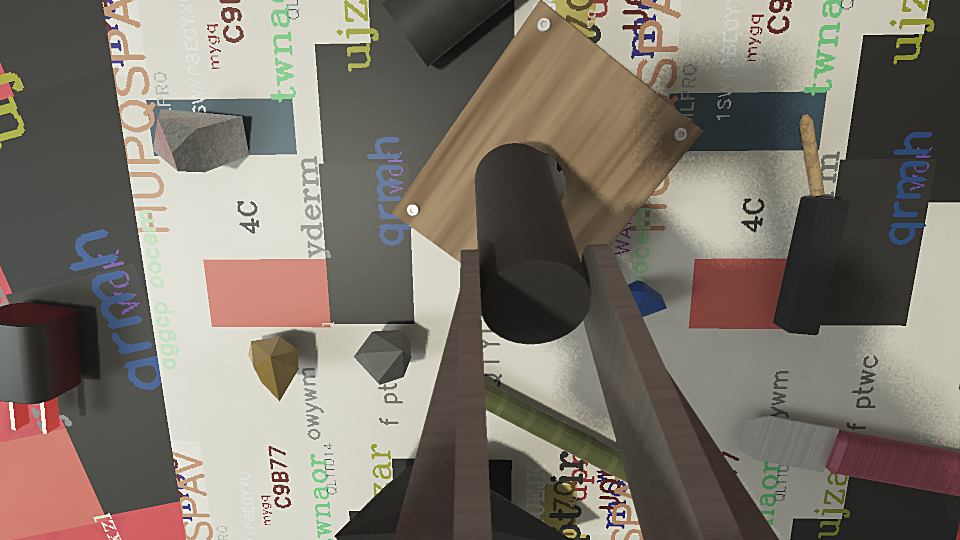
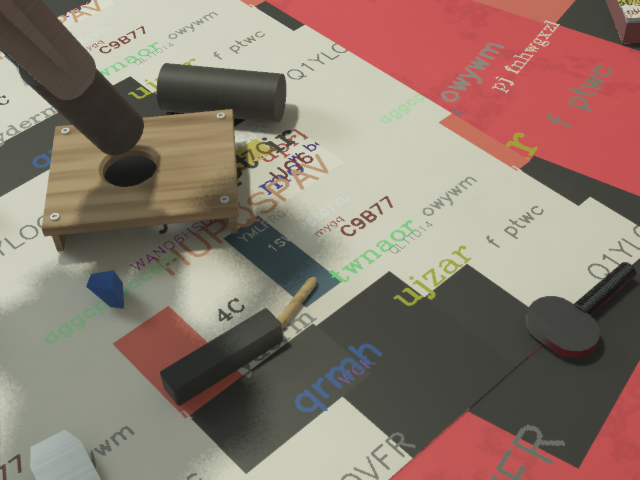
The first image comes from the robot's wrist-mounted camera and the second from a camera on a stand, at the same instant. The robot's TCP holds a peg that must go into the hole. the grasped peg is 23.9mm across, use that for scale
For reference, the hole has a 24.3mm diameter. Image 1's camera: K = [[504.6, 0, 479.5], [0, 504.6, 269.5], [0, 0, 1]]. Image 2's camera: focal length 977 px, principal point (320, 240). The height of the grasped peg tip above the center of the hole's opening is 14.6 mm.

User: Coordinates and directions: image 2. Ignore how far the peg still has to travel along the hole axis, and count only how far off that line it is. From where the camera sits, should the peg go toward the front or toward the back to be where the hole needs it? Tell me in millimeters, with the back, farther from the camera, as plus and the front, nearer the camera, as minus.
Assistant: -7 mm

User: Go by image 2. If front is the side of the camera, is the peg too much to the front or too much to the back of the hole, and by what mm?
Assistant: Too much to the back, 7 mm.

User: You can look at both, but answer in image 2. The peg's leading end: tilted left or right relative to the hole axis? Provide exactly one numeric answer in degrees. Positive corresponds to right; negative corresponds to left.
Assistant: +20

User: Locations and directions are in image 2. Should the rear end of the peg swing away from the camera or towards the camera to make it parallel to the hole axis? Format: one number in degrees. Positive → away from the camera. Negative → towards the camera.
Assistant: +14

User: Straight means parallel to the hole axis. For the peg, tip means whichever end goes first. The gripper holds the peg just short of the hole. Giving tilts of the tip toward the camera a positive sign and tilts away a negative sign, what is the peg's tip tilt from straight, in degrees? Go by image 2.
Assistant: -14°

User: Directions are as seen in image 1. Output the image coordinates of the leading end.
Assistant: (513, 179)

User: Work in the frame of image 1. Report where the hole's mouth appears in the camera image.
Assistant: (531, 186)

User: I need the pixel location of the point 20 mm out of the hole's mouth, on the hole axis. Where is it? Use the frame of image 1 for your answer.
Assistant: (535, 190)

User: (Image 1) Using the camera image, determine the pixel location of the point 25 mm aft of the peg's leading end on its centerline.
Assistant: (520, 221)

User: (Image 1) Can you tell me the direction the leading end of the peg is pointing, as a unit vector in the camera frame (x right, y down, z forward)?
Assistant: [-0.03, -0.60, 0.80]

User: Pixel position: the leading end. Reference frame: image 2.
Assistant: (119, 131)

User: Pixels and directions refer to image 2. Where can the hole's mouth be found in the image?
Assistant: (129, 165)

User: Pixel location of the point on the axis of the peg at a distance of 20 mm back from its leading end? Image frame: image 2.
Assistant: (96, 109)

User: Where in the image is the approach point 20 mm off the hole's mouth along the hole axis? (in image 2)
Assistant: (120, 131)

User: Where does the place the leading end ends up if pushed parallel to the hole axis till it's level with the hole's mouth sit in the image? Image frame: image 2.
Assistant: (125, 155)

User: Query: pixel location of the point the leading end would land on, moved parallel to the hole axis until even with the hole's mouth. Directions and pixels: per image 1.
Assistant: (511, 177)

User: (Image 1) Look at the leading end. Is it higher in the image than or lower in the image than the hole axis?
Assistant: Higher

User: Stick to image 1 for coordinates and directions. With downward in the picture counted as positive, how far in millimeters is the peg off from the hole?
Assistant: -3 mm
